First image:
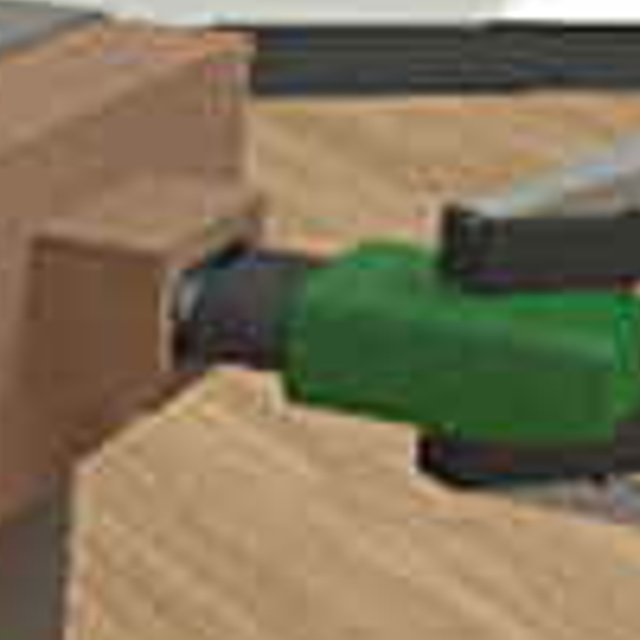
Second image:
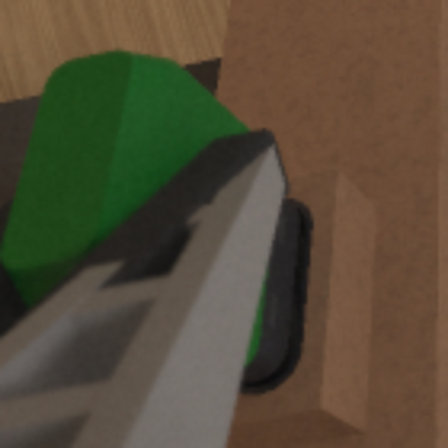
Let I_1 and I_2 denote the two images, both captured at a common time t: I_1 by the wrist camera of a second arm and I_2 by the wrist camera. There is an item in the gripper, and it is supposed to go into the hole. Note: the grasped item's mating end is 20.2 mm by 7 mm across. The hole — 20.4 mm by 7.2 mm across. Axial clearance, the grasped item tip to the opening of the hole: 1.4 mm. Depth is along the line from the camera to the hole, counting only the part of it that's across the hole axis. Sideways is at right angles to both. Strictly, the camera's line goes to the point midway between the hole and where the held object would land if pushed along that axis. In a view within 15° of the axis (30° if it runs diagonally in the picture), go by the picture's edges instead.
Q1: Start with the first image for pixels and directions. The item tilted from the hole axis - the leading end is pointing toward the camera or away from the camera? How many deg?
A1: 0°
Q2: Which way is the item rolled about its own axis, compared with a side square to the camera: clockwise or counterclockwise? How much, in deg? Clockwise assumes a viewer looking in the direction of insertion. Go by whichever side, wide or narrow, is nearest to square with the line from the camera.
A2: 15° counterclockwise
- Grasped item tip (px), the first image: (227,301)
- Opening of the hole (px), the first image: (212,299)
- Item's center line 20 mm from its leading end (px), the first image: (451,339)
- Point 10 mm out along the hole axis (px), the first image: (322,317)
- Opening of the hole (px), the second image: (270,291)
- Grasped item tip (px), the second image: (264,288)
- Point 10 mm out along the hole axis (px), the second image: (226,260)
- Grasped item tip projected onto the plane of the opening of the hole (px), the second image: (270,292)
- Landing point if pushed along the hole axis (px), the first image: (212,298)
